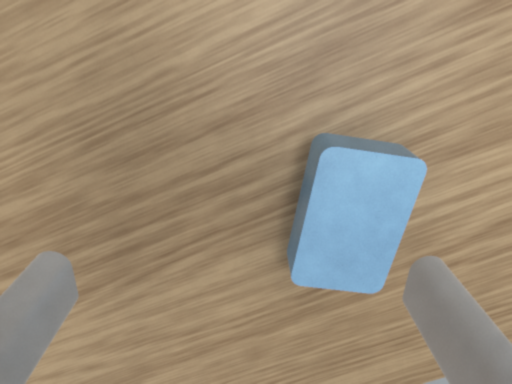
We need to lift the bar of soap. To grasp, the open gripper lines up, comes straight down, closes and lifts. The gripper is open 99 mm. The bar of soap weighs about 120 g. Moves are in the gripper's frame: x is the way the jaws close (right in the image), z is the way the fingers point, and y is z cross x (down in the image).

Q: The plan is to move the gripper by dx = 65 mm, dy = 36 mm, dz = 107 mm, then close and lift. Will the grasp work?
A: Yes
